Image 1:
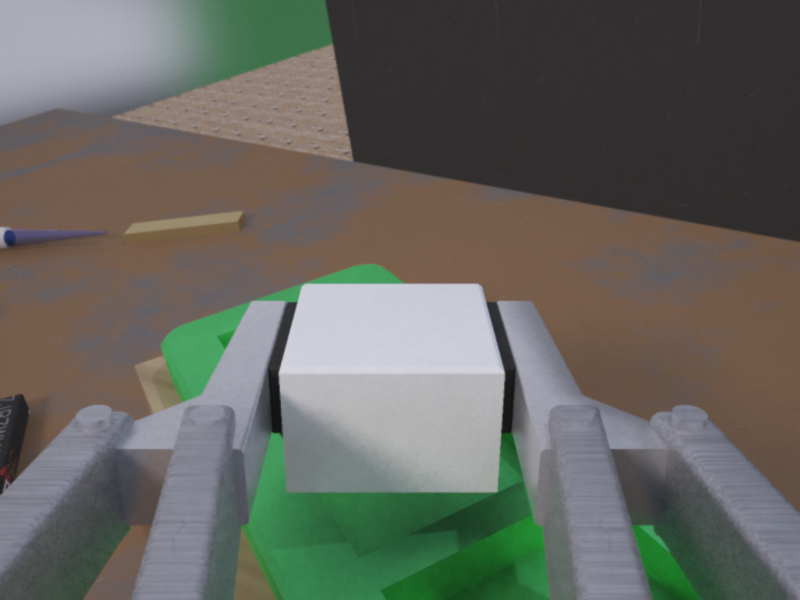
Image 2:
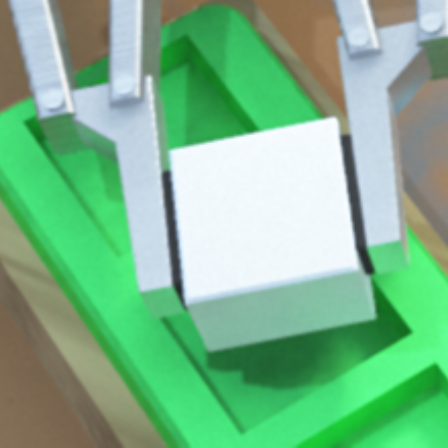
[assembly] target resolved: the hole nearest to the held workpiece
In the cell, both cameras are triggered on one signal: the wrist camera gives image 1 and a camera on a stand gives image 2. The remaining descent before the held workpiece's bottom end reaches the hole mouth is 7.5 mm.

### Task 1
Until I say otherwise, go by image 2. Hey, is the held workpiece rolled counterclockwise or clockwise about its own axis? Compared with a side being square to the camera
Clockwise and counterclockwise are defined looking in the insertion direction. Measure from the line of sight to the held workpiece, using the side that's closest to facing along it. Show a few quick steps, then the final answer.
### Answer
Across its bottom, its midline runs from [205, 276] to [361, 244]
Square to the camera, that would run from [209, 292] to [356, 228]
So it's rolled about 14° clockwise
So: Clockwise
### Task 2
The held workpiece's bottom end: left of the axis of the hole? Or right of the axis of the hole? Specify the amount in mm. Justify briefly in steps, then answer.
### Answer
Bottom at [283, 260], hole at [274, 309]
Gap along the axis ≈ 7.5 mm
Pushed straight in, it lands at [285, 280]
Its miss has a component of 13.5 px right
Scale that way ≈ 4.89 px/mm
Offset = 13.5 / 4.89 = 2.8 mm
So: Right, 2.8 mm
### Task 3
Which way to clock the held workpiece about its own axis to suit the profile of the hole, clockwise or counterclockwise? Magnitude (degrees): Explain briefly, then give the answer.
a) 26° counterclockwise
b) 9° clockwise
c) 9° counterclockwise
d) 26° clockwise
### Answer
Across its bottom, its midline runs from [205, 276] to [361, 244]
Matched to the hole, that would run from [216, 306] to [349, 215]
So it's rolled about 26° clockwise
So: a
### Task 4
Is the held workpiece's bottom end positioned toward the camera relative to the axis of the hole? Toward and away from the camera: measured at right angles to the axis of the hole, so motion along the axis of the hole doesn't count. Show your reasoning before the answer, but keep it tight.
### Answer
Image 2: bottom at [283, 260], hole at [274, 309]
Image 1: bottom at [391, 437], hole at [411, 445]
Let g be the gap along the axis, d the offset away from image 2's camera, and s the offset to the right in image 2
s ≈ 2.8 mm
In image 2 it looks 9.5 mm out along the axis: 0.52 g + 0.86 d = 9.5
In image 1 it looks 2.0 mm out along the axis: 0.79 g - 0.62 d + 0.06 s = 2.0
Solving: g = 7.5 mm, d = 6.5 mm
So: No
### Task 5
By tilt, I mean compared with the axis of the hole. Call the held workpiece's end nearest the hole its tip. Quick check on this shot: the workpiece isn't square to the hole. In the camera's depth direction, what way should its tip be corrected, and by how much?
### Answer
Toward the camera, 5°
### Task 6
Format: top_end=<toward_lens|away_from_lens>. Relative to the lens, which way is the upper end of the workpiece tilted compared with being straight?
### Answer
top_end=toward_lens
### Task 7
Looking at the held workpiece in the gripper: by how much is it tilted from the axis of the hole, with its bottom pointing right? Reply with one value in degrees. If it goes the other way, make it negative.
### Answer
8
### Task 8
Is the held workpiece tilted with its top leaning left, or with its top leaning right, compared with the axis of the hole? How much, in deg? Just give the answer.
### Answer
Left, 8°
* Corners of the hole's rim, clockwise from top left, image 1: [278, 432], [450, 362], [563, 460], [359, 558]
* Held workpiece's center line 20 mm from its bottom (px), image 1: [391, 339]
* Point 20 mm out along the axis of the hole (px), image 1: [397, 359]
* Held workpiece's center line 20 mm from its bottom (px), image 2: [264, 215]
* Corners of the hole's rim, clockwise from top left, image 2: [136, 285], [305, 190], [414, 332], [241, 435]
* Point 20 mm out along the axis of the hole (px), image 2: [269, 256]
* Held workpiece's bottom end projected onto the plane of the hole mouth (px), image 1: [397, 469]
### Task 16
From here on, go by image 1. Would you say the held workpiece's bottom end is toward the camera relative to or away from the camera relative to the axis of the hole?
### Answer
Toward
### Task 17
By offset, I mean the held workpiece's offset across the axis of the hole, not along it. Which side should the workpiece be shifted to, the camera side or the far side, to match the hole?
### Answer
The far side, 6.2 mm.
